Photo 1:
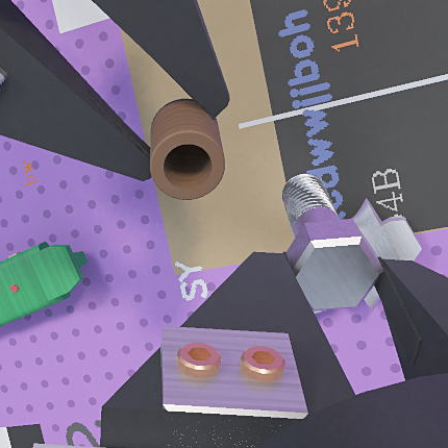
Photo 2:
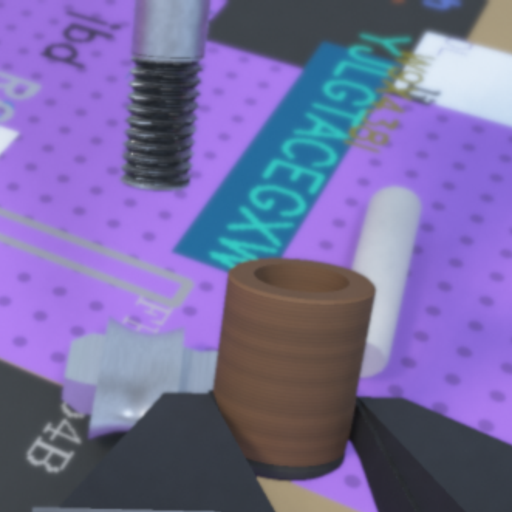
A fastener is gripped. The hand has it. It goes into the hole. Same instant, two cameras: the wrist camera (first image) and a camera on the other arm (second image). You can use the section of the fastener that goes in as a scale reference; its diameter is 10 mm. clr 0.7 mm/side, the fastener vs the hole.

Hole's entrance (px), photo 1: [187, 166]
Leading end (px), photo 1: [303, 192]
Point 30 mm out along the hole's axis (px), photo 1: [192, 226]
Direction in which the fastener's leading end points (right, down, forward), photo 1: [0.05, -0.52, 0.85]
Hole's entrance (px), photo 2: [301, 277]
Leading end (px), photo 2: [154, 183]
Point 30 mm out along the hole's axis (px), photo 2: [341, 20]
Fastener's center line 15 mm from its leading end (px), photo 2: [165, 71]
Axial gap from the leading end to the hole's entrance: 6.1 mm
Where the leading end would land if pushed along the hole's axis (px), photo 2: [150, 227]
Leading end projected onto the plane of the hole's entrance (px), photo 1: [299, 181]
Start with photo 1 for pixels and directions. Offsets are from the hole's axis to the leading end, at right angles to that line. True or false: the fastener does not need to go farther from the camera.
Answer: True
